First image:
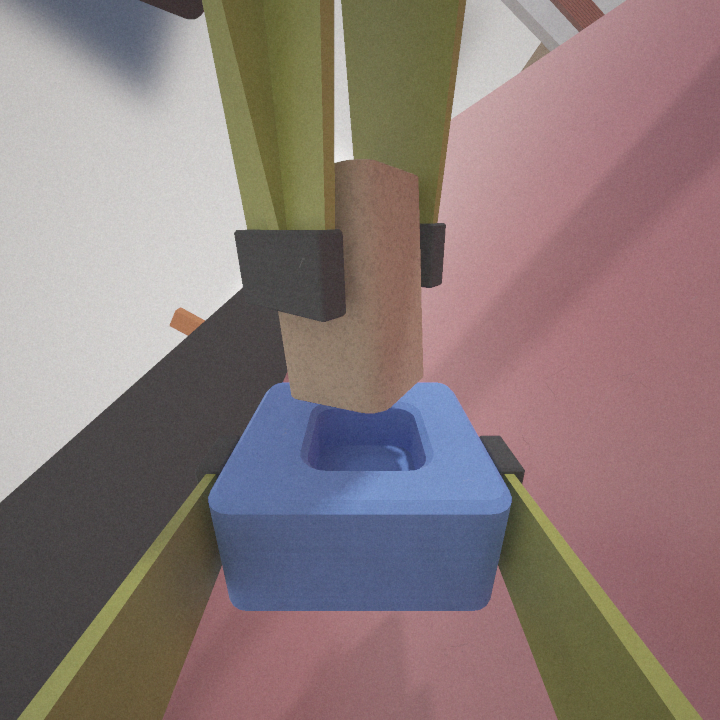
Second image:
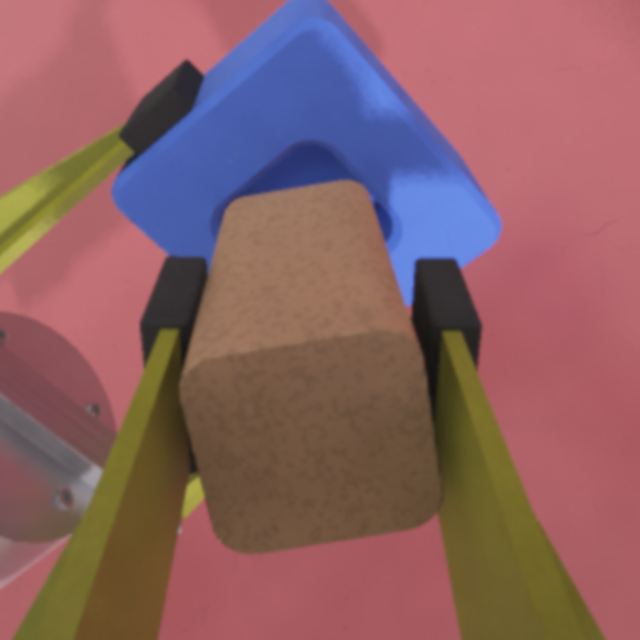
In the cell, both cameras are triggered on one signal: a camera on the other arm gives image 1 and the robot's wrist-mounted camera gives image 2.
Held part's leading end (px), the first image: (359, 384)
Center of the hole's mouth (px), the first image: (366, 430)
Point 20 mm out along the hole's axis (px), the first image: (366, 361)
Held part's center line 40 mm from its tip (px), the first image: (344, 217)
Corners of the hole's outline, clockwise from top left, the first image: (318, 403), (412, 403), (430, 466), (303, 466)
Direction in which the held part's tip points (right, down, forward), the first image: [0.08, 0.95, 0.31]
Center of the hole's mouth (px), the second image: (306, 228)
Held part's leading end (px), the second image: (305, 256)
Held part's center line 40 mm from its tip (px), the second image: (312, 403)
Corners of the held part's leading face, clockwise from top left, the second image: (218, 200), (367, 175), (388, 309), (247, 332)
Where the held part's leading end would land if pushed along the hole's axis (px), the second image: (303, 220)
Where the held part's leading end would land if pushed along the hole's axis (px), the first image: (359, 428)

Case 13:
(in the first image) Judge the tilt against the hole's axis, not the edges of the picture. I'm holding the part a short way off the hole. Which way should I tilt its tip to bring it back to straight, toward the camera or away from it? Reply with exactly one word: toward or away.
away

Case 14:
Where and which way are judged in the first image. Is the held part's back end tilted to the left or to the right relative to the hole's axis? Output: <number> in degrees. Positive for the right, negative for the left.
-5

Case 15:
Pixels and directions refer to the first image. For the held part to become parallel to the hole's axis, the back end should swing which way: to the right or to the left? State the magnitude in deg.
Right, 5 deg

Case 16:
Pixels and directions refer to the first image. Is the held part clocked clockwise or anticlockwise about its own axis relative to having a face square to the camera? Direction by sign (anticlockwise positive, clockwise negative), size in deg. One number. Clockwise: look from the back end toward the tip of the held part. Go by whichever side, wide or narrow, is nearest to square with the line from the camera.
-34

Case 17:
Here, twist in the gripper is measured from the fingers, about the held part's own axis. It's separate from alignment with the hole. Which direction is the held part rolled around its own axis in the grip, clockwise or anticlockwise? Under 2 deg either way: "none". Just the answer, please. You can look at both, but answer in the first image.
Anticlockwise

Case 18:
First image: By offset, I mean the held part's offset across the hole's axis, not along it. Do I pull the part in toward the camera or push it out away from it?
Pull it in toward the camera, 0.8 mm.

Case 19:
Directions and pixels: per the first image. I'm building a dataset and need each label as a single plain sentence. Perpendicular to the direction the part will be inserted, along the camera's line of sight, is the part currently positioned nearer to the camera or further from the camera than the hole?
It is positioned further from the camera.

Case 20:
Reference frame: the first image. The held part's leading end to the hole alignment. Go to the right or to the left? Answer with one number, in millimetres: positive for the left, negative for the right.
-1.9

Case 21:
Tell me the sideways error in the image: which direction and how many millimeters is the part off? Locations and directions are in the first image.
Left, 1.9 mm

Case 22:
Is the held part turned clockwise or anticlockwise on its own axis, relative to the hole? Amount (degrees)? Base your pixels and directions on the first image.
Clockwise, 31 deg

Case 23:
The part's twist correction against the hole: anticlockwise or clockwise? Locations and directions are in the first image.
The twist correction is anticlockwise.

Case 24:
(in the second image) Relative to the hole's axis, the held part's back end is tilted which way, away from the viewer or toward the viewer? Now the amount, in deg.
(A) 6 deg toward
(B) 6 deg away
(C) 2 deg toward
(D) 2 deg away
A

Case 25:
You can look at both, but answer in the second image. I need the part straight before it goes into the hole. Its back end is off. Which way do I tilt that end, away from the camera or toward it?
Away from the camera.
